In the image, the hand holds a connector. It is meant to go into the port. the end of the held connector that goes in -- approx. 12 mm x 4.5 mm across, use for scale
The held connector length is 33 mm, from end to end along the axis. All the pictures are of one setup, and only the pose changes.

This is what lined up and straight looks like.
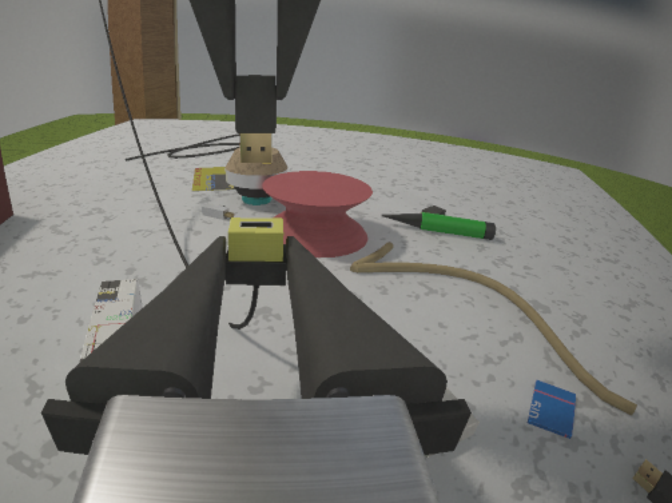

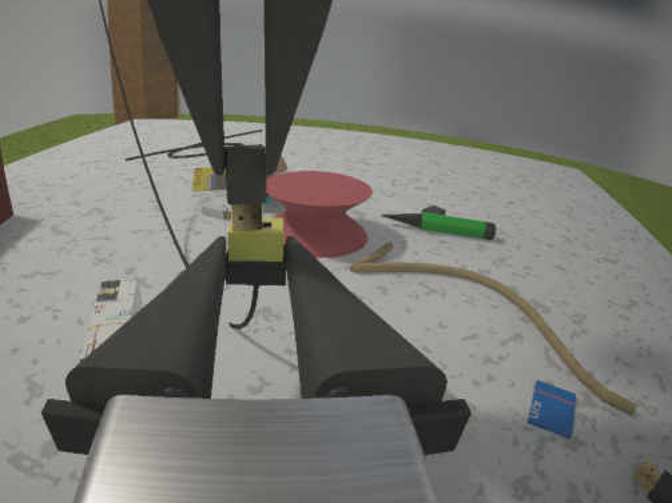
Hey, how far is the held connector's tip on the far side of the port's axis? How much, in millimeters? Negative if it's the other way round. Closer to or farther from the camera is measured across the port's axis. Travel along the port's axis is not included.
-4
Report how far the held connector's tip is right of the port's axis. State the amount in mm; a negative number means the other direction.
-4
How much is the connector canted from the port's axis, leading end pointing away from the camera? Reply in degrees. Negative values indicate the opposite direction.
0
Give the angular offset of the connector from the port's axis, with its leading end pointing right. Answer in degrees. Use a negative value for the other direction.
1
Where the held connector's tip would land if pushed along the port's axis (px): (247, 229)
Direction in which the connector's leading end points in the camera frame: [0.02, 0.87, 0.48]
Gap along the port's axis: 0 mm
